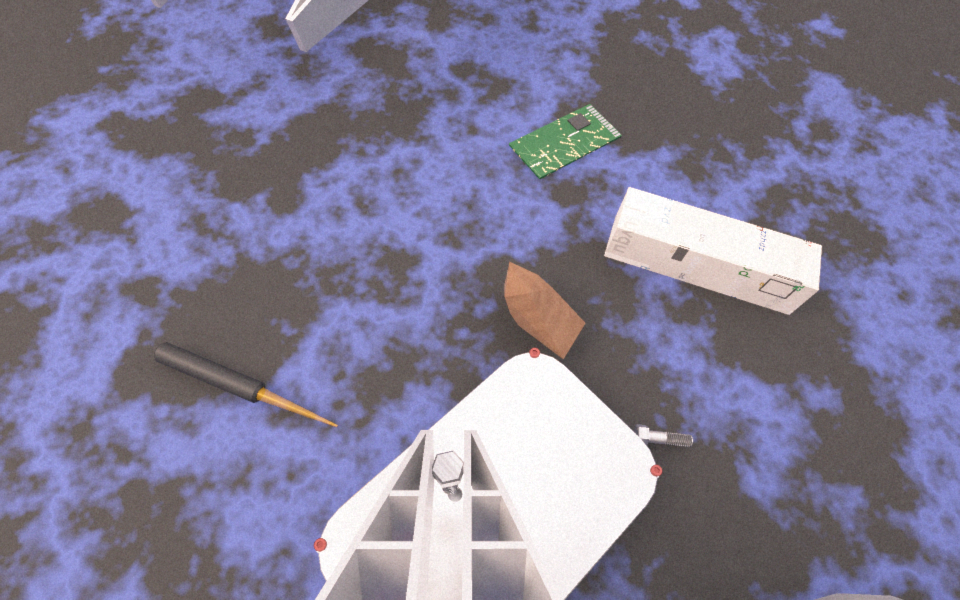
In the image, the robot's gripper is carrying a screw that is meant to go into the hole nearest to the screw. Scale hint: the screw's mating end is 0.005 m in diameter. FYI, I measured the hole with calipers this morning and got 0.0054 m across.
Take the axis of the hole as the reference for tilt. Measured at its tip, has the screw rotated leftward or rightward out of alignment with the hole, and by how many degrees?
Rightward, 2°

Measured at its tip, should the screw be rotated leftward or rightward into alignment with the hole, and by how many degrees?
Leftward, 2°

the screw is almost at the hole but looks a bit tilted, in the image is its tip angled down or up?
its tip is angled down.

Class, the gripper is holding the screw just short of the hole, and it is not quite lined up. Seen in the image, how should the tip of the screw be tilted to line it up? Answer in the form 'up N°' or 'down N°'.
up 2°

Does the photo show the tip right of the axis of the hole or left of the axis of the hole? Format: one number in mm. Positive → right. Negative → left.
-2

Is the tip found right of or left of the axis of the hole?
Left

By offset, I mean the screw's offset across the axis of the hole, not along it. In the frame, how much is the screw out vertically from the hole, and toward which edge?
5 mm, toward the bottom edge
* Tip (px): (449, 486)
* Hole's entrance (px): (455, 494)
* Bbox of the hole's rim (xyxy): [447, 486, 462, 502]
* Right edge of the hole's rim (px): (462, 494)
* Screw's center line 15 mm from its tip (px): (448, 473)
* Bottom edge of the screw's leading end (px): (449, 495)
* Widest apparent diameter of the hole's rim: 16 px
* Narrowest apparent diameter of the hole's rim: 15 px
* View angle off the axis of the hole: 9°
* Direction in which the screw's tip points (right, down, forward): [-0.02, 0.50, 0.86]

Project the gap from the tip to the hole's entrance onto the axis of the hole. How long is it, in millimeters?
Hard to tell when looking along the axis: about 36 to 59 mm. A side view would settle it.
